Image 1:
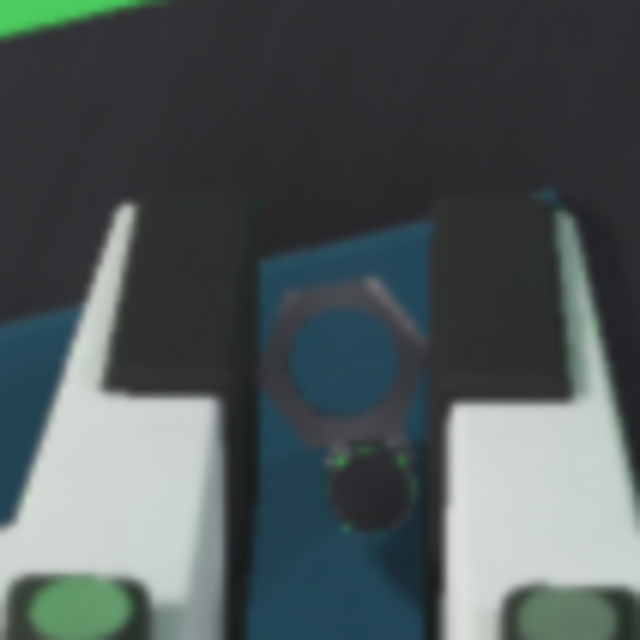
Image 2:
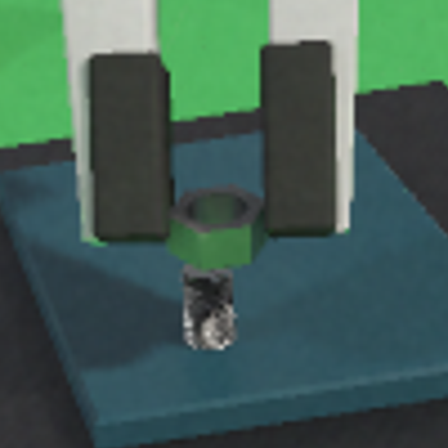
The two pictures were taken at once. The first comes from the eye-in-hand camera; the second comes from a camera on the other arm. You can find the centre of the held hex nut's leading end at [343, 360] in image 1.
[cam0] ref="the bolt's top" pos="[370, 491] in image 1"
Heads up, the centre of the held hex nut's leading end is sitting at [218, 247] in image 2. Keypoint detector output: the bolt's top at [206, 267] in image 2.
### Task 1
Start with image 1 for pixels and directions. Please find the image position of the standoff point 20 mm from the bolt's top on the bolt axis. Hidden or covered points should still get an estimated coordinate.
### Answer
[369, 556]
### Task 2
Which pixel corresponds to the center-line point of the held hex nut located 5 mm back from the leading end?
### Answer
[342, 362]
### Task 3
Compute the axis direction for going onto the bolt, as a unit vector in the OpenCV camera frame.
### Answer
[-0.01, 0.07, 1.00]
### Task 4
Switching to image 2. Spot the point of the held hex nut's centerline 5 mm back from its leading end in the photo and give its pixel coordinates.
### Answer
[216, 209]
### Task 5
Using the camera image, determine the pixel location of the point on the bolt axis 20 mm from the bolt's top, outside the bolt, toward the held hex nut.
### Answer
[198, 107]
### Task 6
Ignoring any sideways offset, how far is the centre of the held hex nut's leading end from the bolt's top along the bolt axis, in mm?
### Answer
6.9 mm
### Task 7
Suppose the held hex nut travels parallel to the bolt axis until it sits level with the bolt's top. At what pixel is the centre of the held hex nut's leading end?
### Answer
[221, 302]
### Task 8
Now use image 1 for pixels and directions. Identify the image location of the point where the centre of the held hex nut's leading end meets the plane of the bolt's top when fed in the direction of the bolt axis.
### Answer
[345, 345]
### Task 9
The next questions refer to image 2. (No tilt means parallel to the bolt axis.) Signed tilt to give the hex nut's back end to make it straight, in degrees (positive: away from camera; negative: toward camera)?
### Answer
+6°
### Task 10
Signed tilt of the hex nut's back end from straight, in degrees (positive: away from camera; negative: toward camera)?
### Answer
-6°
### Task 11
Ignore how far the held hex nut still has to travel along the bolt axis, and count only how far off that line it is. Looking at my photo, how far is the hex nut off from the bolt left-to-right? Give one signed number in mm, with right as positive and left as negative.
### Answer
+1.5 mm
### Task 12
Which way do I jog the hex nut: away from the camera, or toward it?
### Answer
away
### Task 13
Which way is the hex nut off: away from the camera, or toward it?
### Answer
toward
